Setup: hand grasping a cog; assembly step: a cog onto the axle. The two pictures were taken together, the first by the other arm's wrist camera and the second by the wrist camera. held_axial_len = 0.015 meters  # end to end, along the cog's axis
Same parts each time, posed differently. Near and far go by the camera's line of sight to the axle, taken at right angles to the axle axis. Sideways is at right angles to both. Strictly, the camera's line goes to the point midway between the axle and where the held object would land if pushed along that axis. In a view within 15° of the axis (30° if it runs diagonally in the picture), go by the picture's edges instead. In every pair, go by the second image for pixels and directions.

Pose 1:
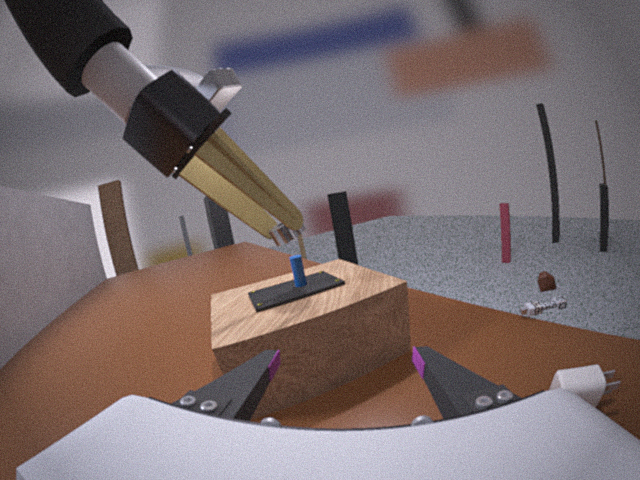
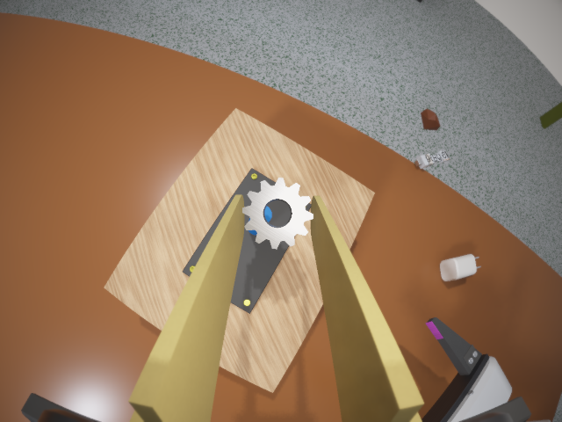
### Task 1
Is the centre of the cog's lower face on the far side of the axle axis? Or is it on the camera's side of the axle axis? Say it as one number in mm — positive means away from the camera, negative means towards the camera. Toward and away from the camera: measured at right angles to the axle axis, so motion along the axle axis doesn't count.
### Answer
-2.2

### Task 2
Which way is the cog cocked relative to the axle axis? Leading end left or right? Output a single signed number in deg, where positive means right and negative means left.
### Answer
1

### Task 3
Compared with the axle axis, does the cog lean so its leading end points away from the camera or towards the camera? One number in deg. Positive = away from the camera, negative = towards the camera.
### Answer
20

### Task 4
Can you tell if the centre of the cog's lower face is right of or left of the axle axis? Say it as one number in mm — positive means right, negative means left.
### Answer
7.3
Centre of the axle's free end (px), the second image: (261, 214)
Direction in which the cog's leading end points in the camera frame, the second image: [-0.01, 0.00, 1.00]

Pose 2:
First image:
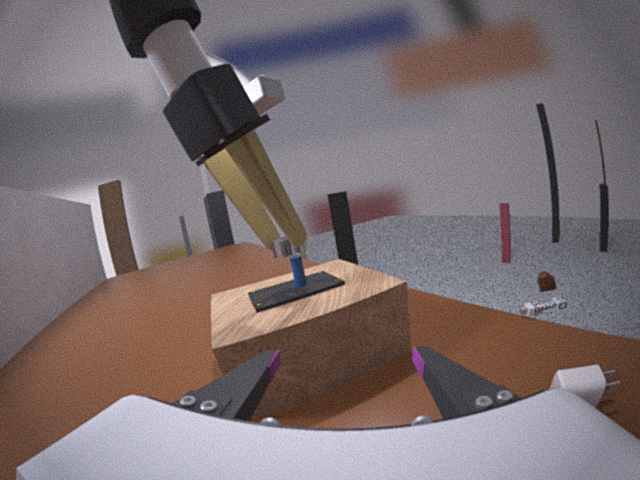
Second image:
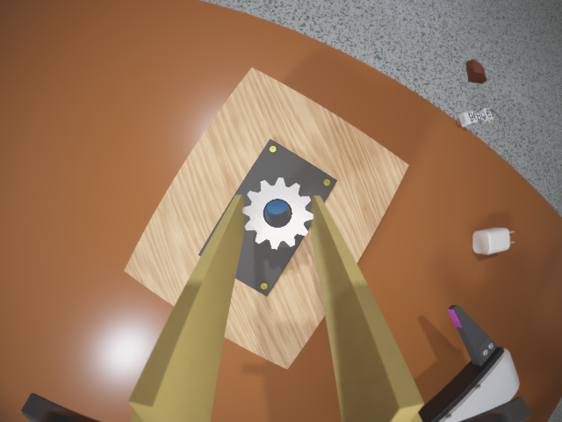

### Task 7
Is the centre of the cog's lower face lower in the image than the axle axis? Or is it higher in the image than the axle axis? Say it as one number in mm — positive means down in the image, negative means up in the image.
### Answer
5.6

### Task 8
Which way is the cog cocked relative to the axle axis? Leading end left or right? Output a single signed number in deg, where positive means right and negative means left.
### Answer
3

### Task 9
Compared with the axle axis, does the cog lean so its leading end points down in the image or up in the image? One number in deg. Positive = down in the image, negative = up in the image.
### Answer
-2

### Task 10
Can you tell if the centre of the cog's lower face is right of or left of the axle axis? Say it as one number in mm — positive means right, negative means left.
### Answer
0.1
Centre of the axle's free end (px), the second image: (276, 202)
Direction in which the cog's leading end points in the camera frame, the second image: [-0.01, 0.00, 1.00]

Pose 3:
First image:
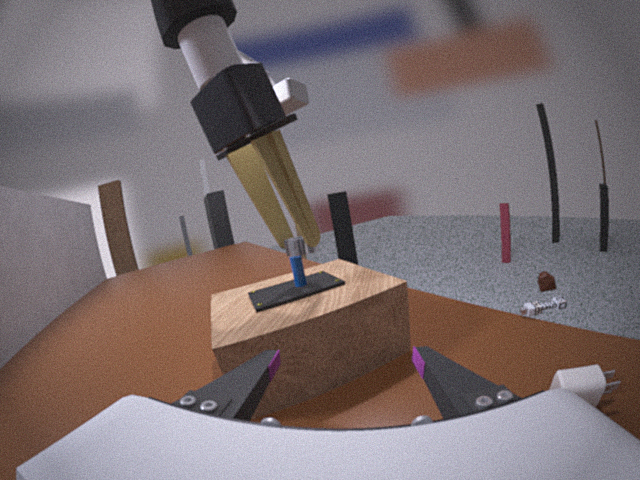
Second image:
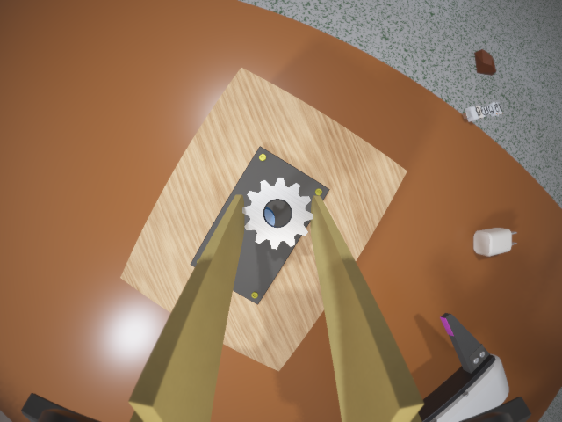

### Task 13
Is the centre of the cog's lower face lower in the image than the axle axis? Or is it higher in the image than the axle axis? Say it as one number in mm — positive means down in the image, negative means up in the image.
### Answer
-3.9

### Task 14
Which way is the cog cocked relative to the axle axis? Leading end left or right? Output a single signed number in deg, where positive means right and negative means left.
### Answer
1

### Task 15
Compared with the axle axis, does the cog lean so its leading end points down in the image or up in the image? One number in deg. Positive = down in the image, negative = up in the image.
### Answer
3

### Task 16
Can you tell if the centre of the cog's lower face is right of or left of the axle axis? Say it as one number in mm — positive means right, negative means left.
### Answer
7.3
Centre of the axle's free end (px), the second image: (263, 220)
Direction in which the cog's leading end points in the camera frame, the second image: [-0.01, 0.00, 1.00]
